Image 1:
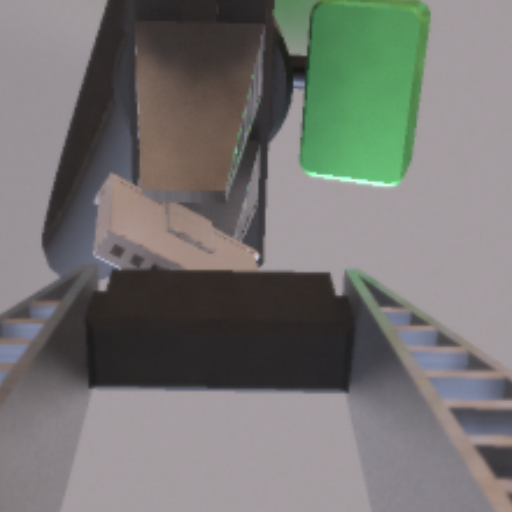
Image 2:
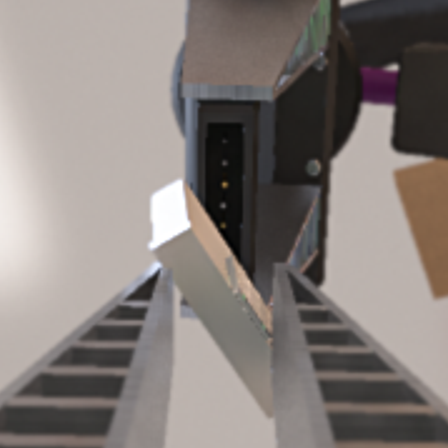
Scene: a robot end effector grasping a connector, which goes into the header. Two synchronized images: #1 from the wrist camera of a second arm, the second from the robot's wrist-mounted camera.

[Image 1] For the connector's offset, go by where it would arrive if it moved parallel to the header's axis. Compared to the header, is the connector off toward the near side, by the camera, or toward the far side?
Toward the far side, 1 mm.

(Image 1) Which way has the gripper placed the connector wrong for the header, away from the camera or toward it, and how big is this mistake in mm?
Away from the camera, 1 mm.

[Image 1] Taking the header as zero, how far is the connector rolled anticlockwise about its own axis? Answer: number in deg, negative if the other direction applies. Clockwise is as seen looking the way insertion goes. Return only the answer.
+32

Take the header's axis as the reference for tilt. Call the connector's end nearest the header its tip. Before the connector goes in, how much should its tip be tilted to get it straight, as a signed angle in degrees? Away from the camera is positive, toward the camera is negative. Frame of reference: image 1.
-5°

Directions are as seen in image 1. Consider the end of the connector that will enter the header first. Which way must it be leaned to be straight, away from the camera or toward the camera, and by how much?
Toward the camera, 5°

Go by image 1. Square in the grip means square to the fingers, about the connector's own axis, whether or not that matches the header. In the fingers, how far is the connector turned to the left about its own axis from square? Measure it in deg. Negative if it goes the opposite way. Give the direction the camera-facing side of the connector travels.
-31
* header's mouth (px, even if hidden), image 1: (221, 295)
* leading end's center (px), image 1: (183, 284)
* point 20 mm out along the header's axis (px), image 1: (221, 254)
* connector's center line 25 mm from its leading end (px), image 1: (178, 226)
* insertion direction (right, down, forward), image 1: [0.00, 0.40, -0.91]
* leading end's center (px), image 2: (218, 264)
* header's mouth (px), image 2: (223, 217)
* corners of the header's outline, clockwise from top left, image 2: (206, 122), (244, 122), (240, 307), (203, 306)
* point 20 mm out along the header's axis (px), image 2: (222, 250)
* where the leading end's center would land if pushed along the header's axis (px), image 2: (219, 253)
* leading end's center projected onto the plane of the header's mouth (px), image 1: (181, 298)

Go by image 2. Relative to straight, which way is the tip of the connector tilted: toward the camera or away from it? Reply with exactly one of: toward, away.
toward

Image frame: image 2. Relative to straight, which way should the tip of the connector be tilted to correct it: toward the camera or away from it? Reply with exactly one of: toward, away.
away

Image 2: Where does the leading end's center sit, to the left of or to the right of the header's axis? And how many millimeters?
left, 1 mm
